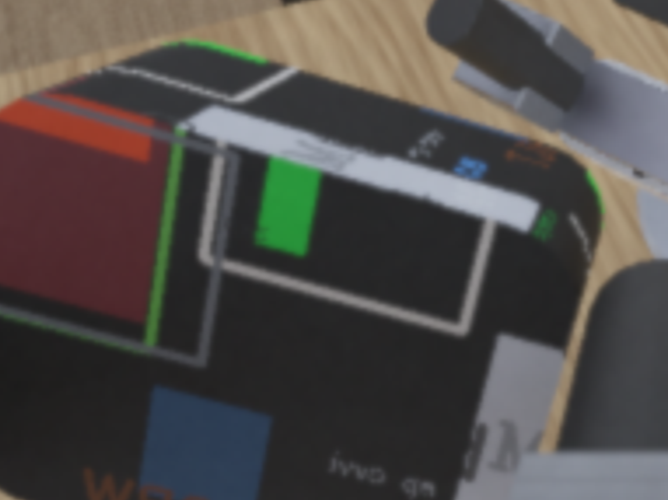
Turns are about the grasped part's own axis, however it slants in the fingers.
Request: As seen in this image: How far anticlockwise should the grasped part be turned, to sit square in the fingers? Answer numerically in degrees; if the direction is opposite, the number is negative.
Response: 17.3
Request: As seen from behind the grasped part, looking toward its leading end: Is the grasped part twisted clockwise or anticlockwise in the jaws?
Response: clockwise
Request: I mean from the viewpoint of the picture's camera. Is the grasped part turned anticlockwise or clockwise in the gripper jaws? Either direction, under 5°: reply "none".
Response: clockwise
